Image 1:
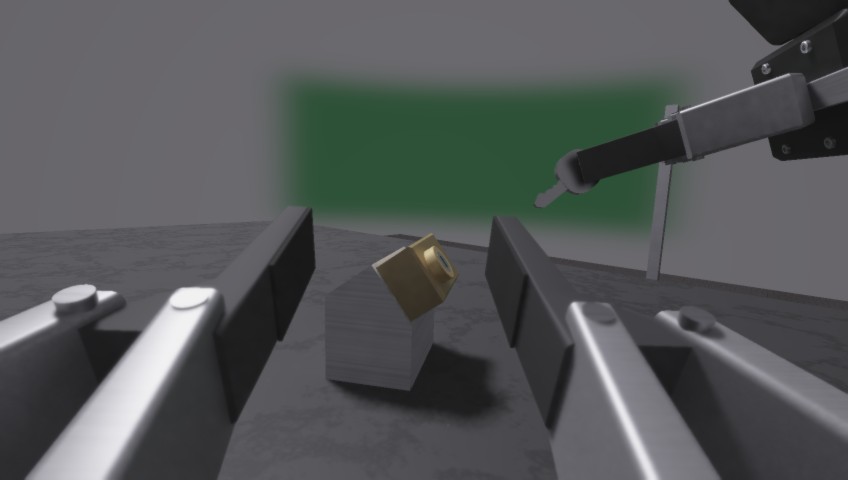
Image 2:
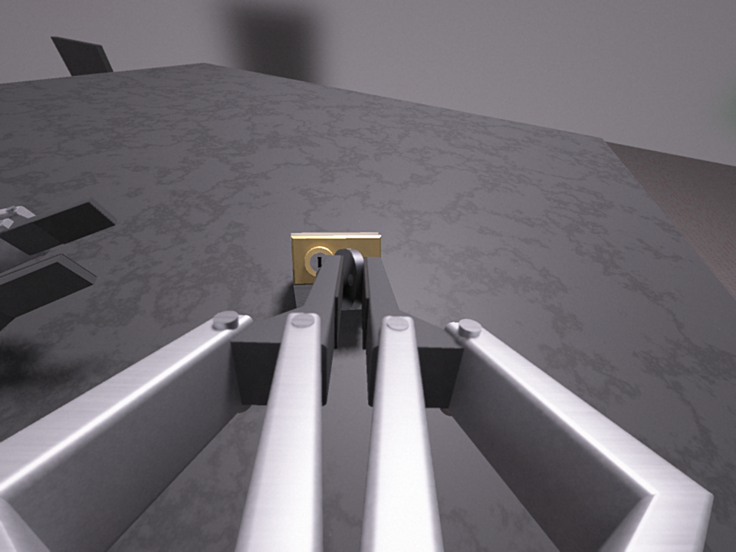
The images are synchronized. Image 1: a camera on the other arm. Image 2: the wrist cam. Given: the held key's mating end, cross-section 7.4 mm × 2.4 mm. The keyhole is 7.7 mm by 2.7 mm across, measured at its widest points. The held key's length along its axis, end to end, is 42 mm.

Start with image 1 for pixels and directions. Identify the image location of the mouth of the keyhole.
[443, 261]
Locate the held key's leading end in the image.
[534, 205]
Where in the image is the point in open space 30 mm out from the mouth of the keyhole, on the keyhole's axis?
[488, 233]
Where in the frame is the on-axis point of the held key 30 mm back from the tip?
[576, 172]
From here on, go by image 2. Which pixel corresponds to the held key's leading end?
[318, 275]
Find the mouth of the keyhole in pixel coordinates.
[319, 262]
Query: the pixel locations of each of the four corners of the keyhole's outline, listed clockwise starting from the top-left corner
[317, 256], [321, 256], [321, 267], [317, 268]
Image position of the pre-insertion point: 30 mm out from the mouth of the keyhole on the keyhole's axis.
[319, 267]
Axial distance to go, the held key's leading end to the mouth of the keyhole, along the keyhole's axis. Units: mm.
58.3 mm
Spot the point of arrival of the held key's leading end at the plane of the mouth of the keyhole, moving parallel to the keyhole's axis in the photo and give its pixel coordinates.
[319, 263]
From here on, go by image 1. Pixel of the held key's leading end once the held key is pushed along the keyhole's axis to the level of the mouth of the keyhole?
[444, 262]
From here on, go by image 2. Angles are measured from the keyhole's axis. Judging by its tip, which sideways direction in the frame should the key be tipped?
Right
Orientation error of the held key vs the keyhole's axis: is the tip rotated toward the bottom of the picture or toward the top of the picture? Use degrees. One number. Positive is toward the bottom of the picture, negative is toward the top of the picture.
5
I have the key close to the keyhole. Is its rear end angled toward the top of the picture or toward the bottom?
Top
